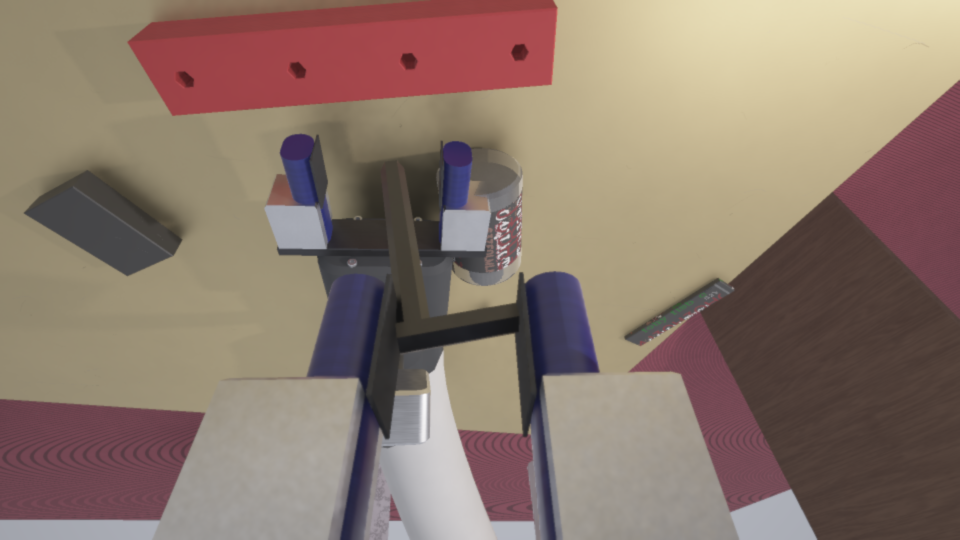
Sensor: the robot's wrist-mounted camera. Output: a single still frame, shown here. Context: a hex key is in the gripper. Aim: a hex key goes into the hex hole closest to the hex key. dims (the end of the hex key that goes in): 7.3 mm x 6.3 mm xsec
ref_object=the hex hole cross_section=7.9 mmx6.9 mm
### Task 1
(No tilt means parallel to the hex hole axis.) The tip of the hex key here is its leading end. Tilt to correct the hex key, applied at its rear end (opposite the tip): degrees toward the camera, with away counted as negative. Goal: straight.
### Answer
-3°

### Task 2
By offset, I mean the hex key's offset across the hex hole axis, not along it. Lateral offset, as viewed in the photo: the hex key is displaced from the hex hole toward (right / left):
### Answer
Left

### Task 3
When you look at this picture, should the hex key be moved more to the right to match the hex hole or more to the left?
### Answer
right

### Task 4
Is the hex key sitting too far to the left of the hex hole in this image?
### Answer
Yes

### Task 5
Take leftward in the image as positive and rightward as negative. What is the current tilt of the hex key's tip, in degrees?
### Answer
8°

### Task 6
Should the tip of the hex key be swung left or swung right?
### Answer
It should be swung right.

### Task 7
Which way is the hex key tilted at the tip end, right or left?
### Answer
Left
